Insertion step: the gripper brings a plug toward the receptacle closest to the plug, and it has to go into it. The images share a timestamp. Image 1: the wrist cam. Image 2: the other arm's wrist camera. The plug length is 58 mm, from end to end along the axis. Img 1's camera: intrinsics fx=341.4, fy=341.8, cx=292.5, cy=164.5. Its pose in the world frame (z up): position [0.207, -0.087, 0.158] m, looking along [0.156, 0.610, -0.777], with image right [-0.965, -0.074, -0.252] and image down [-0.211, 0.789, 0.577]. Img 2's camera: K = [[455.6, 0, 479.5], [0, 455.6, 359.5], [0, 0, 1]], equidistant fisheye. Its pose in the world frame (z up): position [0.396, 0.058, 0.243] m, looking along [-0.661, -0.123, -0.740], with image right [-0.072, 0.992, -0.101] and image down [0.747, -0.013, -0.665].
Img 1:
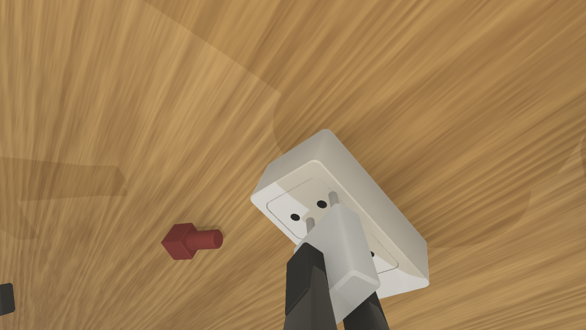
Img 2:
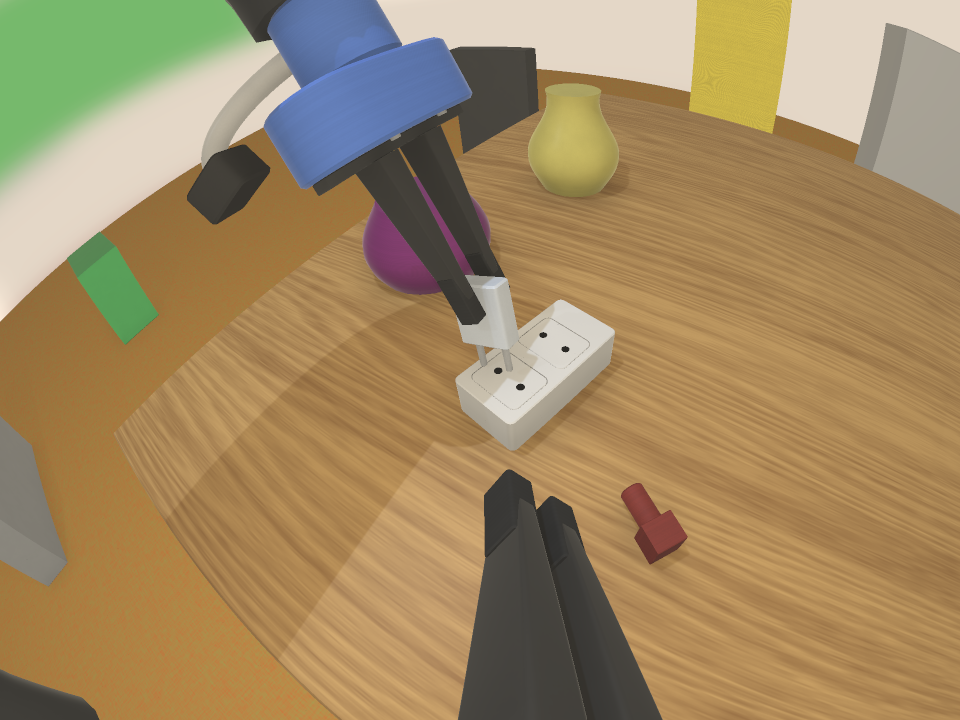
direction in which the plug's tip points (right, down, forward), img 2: [0.21, 0.84, 0.51]
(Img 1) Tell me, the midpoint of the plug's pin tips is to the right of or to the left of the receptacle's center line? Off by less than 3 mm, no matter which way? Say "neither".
right
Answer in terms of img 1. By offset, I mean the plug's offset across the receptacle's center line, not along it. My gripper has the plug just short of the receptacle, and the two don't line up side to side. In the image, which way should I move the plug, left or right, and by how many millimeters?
Left, 5.8 mm
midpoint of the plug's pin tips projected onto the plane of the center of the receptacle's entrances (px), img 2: (497, 370)
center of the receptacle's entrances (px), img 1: (308, 211)
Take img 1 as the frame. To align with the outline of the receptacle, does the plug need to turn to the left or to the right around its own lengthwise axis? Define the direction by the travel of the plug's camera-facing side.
right
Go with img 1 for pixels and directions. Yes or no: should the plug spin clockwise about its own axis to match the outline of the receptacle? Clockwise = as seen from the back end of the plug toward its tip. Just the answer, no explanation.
yes
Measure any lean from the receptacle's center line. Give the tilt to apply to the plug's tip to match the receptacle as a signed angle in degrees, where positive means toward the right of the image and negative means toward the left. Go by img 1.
+15°
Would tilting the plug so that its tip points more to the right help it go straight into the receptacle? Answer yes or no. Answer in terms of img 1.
yes
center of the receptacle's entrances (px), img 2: (509, 378)
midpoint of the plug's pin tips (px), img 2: (496, 367)
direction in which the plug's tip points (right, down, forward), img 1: [-0.03, -0.50, 0.86]
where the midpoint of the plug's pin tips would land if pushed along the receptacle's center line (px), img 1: (322, 203)
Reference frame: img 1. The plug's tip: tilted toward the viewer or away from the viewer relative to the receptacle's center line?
away
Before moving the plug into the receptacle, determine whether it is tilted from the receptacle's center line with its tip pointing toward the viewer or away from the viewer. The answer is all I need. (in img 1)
away
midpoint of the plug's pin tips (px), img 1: (321, 207)
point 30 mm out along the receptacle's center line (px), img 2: (506, 344)
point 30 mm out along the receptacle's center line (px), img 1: (293, 255)
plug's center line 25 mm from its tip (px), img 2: (488, 331)
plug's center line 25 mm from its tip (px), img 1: (326, 242)
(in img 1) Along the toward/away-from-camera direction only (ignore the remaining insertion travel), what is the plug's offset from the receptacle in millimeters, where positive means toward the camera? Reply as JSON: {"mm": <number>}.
{"mm": 8.2}
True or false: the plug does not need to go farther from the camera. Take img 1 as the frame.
False
